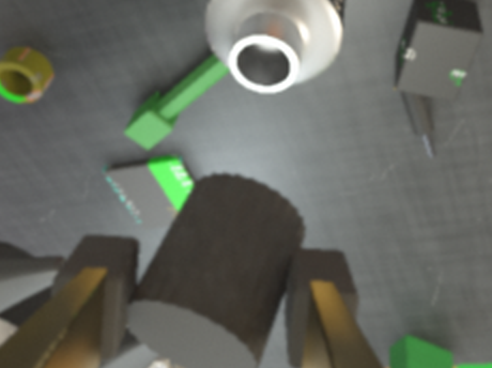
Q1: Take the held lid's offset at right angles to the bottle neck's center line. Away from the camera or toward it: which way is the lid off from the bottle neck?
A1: toward
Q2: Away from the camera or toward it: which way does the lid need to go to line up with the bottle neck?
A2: away
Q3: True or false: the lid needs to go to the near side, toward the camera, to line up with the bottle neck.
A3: False
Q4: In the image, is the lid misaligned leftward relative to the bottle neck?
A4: No
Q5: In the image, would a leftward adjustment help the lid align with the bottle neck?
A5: Yes
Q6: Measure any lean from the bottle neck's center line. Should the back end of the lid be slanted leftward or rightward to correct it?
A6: It should be slanted rightward.
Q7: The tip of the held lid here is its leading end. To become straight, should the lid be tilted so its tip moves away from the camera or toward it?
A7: It should be tilted so its tip moves away from the camera.
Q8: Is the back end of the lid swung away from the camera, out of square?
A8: Yes
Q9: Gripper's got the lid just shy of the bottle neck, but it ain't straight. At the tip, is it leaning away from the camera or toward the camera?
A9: Toward
